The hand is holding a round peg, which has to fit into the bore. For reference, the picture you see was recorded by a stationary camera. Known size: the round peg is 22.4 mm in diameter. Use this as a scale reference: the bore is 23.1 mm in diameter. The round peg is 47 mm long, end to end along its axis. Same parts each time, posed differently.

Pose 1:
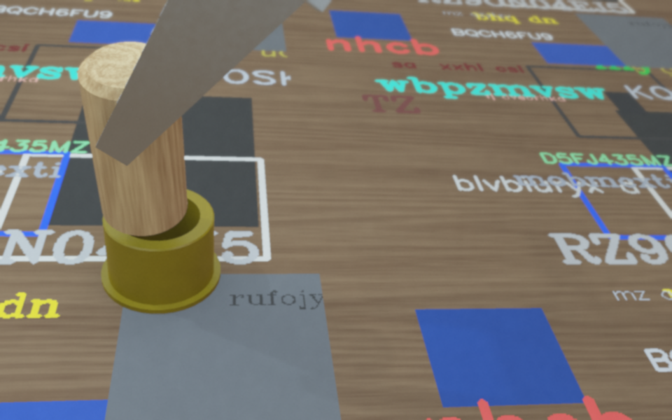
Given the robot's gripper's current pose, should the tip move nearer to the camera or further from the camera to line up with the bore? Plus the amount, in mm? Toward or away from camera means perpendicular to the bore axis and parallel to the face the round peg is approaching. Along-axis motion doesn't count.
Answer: Further, 6 mm

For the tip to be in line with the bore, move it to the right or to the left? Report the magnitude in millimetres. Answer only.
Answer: Right, 4 mm

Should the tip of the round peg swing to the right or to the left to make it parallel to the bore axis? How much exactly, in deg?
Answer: Left, 2°

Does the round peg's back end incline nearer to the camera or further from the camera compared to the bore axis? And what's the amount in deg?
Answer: Nearer, 9°

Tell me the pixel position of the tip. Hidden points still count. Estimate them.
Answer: (145, 210)

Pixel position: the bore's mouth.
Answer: (159, 215)

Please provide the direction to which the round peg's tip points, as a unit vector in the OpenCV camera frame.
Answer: [-0.09, 0.71, 0.70]

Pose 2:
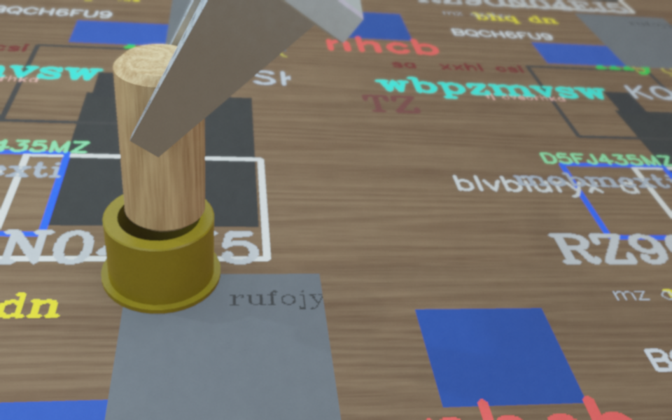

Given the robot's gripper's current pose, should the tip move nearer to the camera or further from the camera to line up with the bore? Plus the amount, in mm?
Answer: Nearer, 2 mm

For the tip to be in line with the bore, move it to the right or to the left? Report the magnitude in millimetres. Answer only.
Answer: Left, 2 mm

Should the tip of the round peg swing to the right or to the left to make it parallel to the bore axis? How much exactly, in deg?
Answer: 0°

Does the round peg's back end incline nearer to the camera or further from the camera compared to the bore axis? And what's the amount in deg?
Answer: 0°

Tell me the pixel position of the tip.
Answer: (165, 211)

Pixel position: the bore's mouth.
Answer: (159, 215)

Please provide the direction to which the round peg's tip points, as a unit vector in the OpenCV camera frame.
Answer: [-0.10, 0.81, 0.58]

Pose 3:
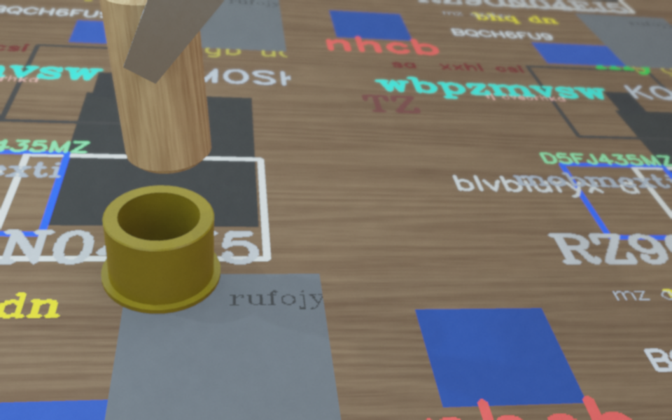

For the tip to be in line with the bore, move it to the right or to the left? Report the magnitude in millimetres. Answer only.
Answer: Left, 4 mm

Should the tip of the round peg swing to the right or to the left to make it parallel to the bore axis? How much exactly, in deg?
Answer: Left, 5°

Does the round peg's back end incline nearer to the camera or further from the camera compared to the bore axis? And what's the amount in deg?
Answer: Further, 2°

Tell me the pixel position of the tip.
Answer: (169, 155)

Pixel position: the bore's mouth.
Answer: (159, 215)

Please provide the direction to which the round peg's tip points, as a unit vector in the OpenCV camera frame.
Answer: [-0.02, 0.82, 0.57]

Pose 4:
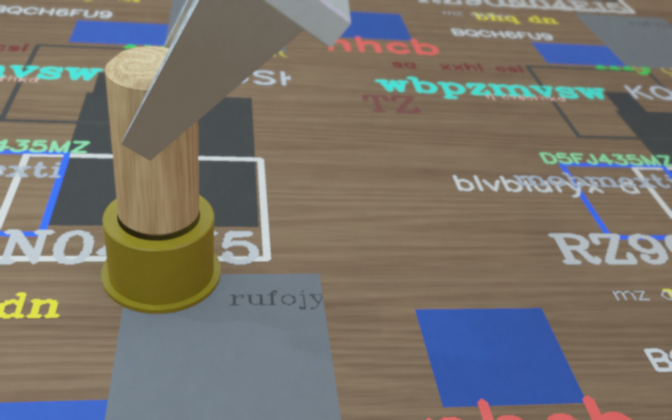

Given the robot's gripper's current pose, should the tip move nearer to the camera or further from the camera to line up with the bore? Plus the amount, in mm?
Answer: 0 mm

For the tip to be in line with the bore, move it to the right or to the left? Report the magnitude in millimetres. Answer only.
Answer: 0 mm

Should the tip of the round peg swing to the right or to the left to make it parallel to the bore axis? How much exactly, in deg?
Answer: 0°

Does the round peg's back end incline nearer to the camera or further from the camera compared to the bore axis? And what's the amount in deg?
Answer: 0°

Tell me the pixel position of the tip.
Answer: (159, 215)

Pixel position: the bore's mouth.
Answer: (159, 215)

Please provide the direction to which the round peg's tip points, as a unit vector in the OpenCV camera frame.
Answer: [-0.10, 0.81, 0.58]

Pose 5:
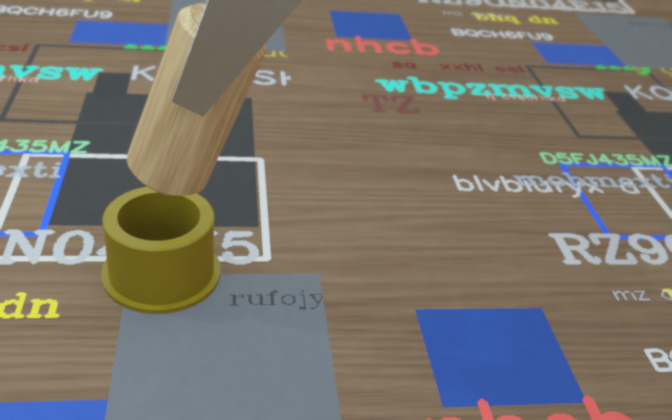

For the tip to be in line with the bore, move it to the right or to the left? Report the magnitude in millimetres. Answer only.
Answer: Left, 2 mm

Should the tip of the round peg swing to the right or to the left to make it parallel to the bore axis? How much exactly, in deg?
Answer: Right, 19°

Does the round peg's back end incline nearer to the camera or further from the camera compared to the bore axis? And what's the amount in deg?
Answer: Nearer, 5°

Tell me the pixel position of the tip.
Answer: (165, 173)

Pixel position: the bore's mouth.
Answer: (159, 215)

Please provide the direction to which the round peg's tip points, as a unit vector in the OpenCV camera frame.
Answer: [-0.43, 0.73, 0.53]

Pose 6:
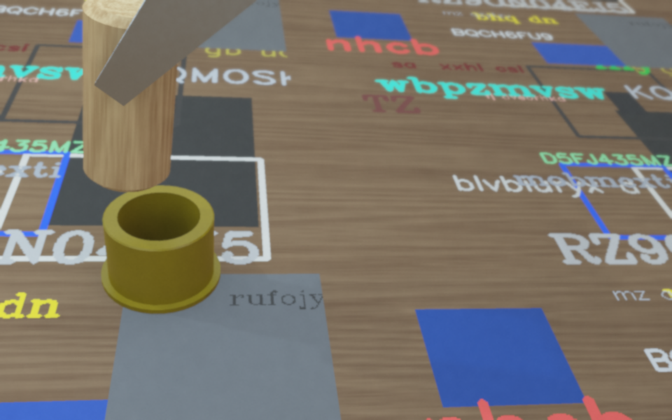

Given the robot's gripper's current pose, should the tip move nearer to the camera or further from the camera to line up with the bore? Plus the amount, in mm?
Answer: Further, 1 mm

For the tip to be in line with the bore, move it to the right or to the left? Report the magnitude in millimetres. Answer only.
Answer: Right, 8 mm

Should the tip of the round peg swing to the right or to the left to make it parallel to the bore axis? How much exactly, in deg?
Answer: Right, 5°

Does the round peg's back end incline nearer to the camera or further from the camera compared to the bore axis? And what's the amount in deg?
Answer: Further, 1°

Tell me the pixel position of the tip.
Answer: (127, 173)

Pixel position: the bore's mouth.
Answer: (159, 215)

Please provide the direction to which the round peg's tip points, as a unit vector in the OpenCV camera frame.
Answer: [-0.18, 0.81, 0.55]

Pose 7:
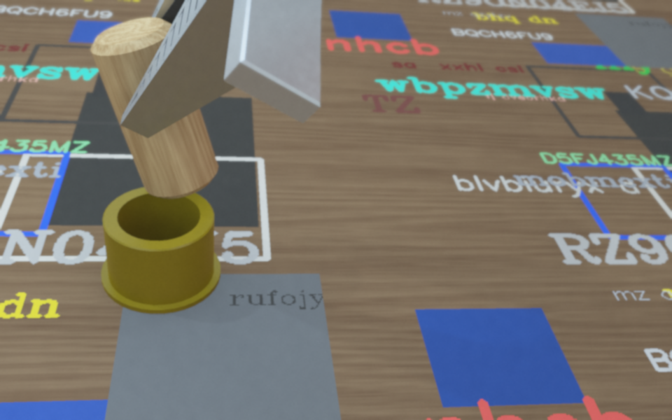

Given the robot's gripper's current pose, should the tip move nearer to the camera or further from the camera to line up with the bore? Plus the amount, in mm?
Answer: Nearer, 13 mm

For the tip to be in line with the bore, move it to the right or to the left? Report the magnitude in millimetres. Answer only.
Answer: Left, 7 mm

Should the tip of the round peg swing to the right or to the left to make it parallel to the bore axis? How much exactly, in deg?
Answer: Left, 16°

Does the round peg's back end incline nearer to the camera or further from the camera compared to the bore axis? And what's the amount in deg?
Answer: Further, 6°

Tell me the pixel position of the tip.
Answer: (183, 181)

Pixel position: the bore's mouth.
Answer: (159, 215)

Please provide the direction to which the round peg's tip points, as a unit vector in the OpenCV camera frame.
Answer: [0.19, 0.82, 0.54]
